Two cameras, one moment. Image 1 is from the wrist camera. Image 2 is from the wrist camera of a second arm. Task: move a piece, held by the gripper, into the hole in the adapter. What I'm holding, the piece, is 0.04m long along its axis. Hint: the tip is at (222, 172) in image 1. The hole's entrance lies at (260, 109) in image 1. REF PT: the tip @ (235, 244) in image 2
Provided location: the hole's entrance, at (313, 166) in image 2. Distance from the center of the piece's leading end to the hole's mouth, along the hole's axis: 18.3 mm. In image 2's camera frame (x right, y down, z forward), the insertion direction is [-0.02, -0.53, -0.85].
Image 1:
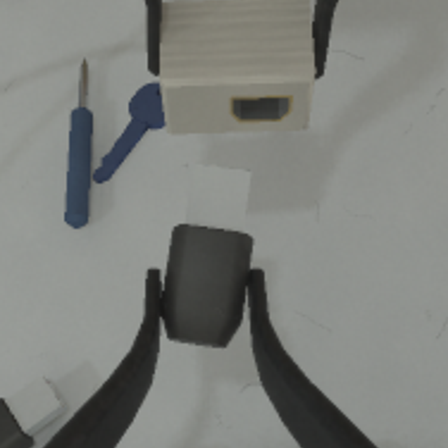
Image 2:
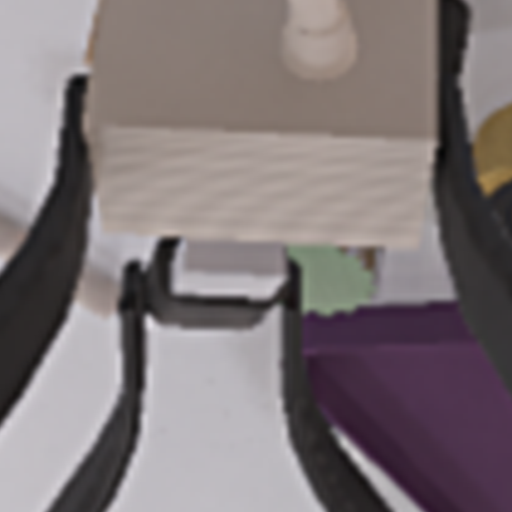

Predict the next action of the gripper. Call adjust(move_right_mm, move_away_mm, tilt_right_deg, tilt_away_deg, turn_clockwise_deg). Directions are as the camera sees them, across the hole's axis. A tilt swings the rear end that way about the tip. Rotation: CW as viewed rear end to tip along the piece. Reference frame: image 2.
adjust(9.5, 0.6, 9, -16, -3)
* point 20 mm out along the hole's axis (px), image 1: (263, 179)
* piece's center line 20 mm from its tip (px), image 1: (210, 256)
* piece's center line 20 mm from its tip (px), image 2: (217, 273)
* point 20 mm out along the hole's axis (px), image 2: (310, 245)
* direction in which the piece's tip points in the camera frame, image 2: [0.12, -0.28, -0.95]
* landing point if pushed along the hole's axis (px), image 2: (232, 171)
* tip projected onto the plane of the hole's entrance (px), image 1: (221, 107)

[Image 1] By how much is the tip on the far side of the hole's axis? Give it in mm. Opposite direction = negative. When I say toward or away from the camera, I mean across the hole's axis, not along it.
-1

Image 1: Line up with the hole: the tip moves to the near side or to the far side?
far side
